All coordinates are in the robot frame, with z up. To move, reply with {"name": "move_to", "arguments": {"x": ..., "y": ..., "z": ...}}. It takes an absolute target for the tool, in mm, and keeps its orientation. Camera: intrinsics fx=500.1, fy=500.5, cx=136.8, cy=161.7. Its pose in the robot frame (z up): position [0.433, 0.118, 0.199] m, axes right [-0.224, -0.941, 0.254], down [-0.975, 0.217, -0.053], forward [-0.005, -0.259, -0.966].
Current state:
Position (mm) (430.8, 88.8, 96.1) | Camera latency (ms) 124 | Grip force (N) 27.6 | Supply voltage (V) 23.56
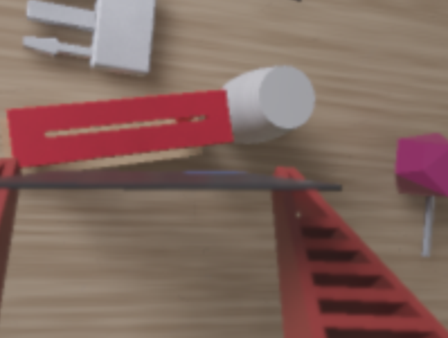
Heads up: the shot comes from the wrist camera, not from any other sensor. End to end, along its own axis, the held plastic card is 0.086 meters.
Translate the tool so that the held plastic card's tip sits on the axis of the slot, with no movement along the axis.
{"name": "move_to", "arguments": {"x": 446.6, "y": 88.3, "z": 96.1}}
